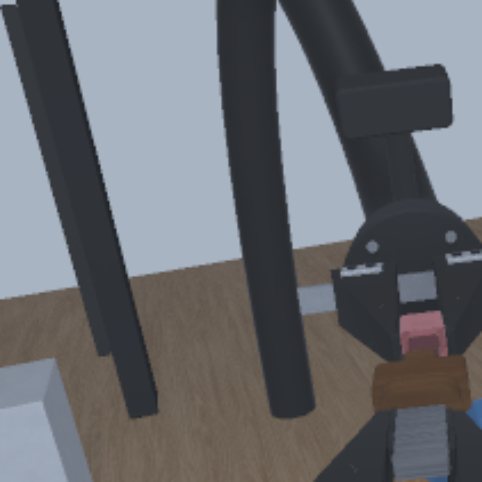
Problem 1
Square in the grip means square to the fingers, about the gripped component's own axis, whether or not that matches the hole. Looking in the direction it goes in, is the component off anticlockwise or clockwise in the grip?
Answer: anticlockwise
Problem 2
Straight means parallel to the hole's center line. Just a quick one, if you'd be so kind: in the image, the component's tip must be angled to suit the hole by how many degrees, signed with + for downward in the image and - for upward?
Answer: +4°
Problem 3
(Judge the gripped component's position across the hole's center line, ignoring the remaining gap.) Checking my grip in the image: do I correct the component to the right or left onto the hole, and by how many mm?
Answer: Right, 1.8 mm
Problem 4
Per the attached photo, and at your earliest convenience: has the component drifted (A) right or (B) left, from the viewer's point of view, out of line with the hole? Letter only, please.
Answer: B
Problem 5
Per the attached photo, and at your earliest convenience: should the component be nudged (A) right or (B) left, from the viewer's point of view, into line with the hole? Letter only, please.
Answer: A
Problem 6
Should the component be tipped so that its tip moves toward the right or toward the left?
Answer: Its tip should move toward the left.
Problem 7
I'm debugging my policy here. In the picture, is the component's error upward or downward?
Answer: Upward
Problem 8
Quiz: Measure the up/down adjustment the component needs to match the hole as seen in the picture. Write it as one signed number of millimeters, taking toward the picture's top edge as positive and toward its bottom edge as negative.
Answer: -3.9 mm
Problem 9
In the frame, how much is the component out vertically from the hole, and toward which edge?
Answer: 3.9 mm, toward the top edge
